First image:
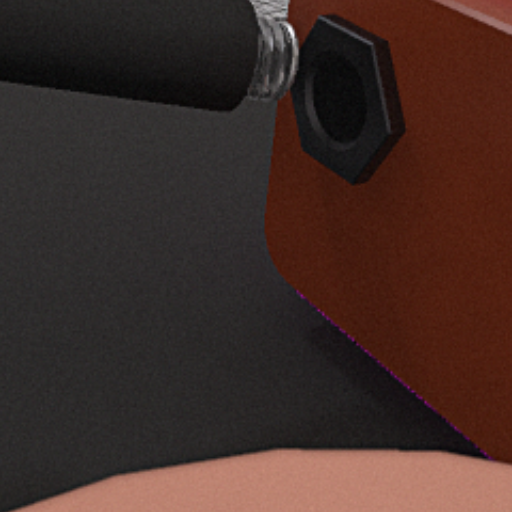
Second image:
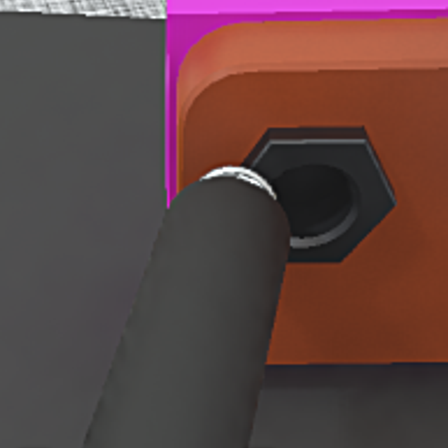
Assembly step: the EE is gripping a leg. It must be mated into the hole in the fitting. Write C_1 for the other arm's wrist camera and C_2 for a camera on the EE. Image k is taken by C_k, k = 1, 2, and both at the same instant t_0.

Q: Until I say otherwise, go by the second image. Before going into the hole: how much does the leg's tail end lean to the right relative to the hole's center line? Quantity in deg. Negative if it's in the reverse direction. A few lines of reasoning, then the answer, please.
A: Leading end at (233, 206)
50 mm back along its center line: (184, 382)
If it were straight, that would be at (251, 433)
The difference has a component of 56.0 px to the left
At about 6.94 px/mm, that's 56.0 / 6.94 = 8.1 mm
Its tail end leans asin(8.1 / 50) = 9° that way, so its leading end points to the right
So: -9

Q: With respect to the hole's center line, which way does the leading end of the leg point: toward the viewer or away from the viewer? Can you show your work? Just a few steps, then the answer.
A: Leading end at (233, 206)
50 mm back along its center line: (184, 382)
If it were straight, that would be at (251, 433)
The difference has a component of 48.3 px toward the viewer
At about 4.34 px/mm, that's 48.3 / 4.34 = 11.1 mm
Its tail end leans asin(11.1 / 50) = 13° that way, so its leading end points away from the viewer
So: away

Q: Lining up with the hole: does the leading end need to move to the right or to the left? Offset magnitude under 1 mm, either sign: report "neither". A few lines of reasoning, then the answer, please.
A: Leading end at (233, 206), hole at (308, 207)
Gap along the axis ≈ 3.1 mm
Pushed straight in, it lands at (233, 194)
Its miss has a component of 73.3 px to the left
Scale that way ≈ 5.65 px/mm
Offset = 73.3 / 5.65 = 13.0 mm
So: right

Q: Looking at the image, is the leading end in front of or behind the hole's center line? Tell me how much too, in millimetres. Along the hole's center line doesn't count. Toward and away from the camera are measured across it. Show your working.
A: The second image: leading end at (233, 206), hole at (308, 207)
The first image: leading end at (280, 61), hole at (334, 100)
Let g be the gap along the axis, d the offset away from the second image's camera, and s the offset to the right in the second image
s ≈ -13.0 mm
In the second image it looks -2.5 mm out along the axis: 0.65 g + 0.76 d + 0.04 s = -2.5
In the first image it looks -9.0 mm across the axis (down is positive): 0.95 d + 0.3 s = -9.0
Solving: g = 3.2 mm, d = -5.4 mm
So: in front, 5.4 mm

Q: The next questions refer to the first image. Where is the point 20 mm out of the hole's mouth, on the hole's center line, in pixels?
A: (243, 115)

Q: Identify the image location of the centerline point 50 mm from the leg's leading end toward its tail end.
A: (19, 20)

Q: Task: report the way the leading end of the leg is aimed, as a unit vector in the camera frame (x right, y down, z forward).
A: [0.86, 0.12, 0.49]

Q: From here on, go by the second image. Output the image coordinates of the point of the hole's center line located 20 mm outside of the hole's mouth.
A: (319, 286)

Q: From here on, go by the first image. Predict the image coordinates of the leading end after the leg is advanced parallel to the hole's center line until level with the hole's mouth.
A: (293, 60)

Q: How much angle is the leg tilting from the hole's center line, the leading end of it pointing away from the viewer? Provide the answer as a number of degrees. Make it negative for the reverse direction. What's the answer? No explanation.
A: -6

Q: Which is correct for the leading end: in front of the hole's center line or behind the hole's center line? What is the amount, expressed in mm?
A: behind, 11.0 mm

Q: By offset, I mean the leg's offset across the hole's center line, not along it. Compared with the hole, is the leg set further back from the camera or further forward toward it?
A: Further back
